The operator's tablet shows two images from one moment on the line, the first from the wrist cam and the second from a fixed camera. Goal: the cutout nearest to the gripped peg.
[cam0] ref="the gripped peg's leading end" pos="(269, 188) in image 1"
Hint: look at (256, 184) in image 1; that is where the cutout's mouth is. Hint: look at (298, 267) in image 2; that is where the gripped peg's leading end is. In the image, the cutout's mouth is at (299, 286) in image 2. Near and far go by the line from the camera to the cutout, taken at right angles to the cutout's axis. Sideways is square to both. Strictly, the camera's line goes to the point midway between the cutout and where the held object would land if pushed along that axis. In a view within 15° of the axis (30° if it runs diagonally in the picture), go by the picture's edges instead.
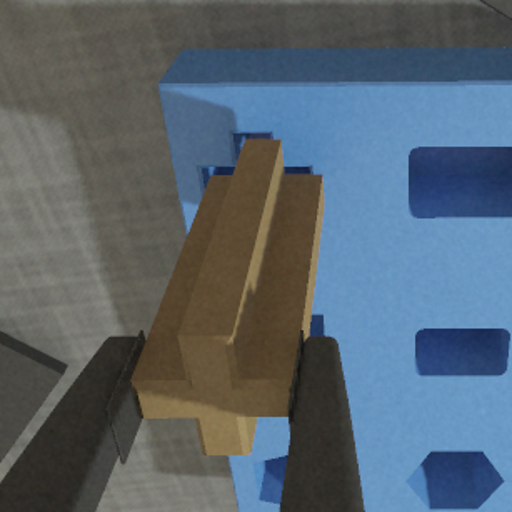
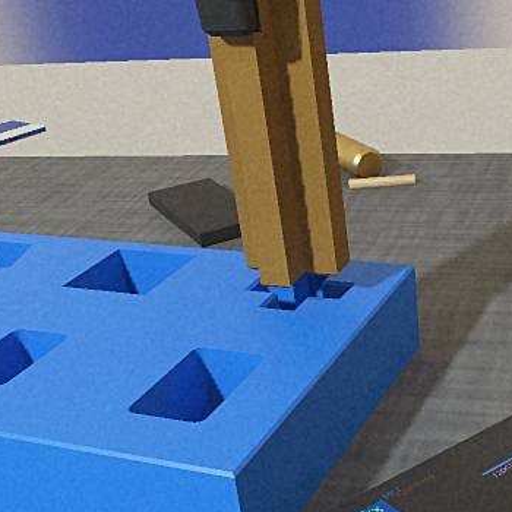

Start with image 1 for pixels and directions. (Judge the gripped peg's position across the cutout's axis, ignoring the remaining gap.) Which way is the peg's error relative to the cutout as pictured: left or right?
Right

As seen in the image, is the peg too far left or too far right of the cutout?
Too far right

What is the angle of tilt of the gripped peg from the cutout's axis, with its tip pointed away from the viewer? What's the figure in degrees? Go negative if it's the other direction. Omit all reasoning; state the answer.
0

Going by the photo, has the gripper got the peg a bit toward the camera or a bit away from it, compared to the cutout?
A bit toward the camera, 4.7 mm.

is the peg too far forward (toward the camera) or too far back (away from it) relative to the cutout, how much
too far forward, 4.7 mm

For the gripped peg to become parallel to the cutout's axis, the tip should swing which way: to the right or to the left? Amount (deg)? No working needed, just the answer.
right, 1 degree
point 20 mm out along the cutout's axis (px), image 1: (245, 220)
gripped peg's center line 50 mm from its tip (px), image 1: (241, 299)
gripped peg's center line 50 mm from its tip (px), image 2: (274, 96)
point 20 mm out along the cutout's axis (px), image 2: (291, 223)
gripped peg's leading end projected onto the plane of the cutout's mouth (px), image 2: (301, 294)
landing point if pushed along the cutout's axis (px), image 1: (273, 174)
